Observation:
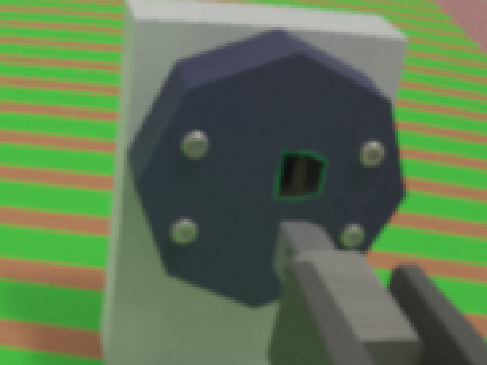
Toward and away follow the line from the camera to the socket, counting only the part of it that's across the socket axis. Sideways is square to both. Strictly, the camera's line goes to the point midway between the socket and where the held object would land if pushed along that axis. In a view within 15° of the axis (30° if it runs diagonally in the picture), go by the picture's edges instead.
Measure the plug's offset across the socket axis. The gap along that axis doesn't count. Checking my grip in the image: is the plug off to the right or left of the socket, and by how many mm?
Left, 5.9 mm
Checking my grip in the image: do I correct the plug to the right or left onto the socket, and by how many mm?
Right, 5.9 mm
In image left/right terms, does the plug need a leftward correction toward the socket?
No
